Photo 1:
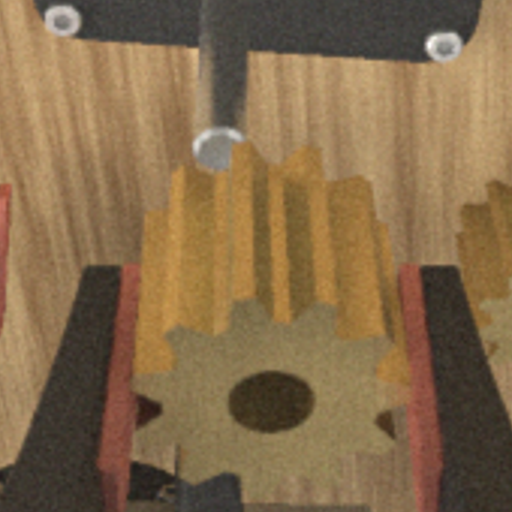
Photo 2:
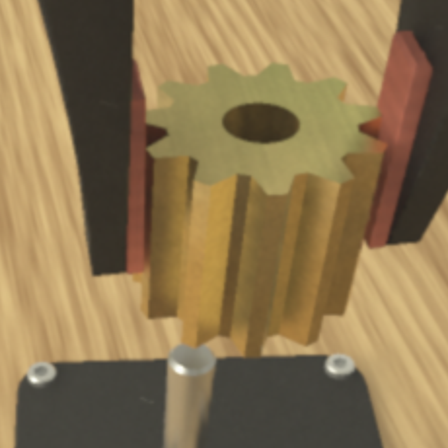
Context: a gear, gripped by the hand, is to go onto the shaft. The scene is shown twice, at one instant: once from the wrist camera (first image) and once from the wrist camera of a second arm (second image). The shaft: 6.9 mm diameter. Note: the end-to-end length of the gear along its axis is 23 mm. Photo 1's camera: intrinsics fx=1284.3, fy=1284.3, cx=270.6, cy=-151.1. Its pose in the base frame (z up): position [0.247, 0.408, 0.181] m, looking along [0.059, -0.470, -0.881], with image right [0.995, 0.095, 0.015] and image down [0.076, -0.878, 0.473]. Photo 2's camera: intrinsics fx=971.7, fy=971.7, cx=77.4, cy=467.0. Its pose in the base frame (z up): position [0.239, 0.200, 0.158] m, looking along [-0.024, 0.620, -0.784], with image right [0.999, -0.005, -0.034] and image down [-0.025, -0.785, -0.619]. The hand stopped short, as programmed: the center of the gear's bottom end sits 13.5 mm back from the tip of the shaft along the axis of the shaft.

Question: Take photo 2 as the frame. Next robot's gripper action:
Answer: Swing the gear's rear end 2° toward the camera, pivoting on its leading end. Shift the gear 5 mm left. Then slide it straight on.

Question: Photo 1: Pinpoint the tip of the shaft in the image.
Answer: x=220, y=152

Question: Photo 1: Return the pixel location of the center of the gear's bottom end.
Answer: x=265, y=237

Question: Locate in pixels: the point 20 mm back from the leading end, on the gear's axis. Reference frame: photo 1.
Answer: x=270, y=376

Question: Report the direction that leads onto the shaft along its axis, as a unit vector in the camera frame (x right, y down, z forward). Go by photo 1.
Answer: [-0.02, -0.47, 0.88]

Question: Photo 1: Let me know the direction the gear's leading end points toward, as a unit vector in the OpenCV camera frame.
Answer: [-0.03, -0.44, 0.90]

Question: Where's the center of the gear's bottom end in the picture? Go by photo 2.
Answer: x=239, y=283

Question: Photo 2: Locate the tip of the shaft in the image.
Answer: x=192, y=355

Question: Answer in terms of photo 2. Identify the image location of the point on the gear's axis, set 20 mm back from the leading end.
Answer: x=257, y=148

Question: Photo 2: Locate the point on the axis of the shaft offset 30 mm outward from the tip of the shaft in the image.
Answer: x=206, y=177

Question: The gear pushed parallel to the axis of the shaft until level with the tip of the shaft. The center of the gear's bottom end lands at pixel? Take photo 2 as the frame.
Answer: x=230, y=356

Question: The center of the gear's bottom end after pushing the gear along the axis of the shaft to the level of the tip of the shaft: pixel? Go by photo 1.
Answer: x=263, y=157

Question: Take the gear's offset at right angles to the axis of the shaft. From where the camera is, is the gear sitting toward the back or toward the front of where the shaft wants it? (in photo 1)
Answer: back
